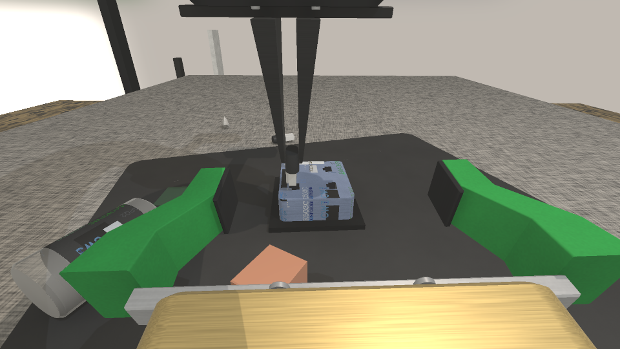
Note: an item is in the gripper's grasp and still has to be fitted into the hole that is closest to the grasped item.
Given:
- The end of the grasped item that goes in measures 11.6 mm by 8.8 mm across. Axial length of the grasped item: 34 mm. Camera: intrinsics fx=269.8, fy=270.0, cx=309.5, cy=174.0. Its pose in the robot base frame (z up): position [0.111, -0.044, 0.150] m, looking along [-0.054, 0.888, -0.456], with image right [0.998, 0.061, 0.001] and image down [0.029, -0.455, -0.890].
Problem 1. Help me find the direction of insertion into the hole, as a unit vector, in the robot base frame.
[0.00, 0.00, -1.00]

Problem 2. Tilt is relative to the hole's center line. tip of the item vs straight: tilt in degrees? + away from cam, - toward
+15°

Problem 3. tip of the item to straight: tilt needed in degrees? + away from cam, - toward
-15°

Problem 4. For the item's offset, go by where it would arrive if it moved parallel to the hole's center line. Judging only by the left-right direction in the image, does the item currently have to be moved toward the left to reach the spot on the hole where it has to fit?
No

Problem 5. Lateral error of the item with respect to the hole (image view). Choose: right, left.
Left

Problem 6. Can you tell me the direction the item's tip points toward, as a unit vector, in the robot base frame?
[-0.04, 0.25, -0.97]

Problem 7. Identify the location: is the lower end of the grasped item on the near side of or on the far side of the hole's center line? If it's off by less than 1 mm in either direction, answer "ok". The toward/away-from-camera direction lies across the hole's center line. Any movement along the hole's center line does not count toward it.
near side

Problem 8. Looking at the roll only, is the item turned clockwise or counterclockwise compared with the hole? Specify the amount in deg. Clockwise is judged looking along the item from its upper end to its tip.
Hard to tell from this view: somewhere between 19 degrees clockwise and 16 degrees counterclockwise. I'd look again from closer, or from another side.

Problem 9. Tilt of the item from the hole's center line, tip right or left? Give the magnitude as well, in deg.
left, 1 degree

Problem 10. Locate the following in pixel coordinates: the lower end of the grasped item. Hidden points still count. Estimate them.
x=292, y=181

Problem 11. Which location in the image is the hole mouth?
x=295, y=186

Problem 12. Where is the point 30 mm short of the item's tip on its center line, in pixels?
x=292, y=154

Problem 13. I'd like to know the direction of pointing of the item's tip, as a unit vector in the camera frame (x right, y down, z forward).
[-0.03, 0.74, 0.67]

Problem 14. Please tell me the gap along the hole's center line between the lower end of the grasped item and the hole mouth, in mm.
8.1 mm

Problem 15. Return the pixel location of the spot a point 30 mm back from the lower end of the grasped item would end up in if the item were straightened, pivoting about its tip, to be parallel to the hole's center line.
x=291, y=149

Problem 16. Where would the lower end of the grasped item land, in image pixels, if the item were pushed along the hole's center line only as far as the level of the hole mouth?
x=292, y=189
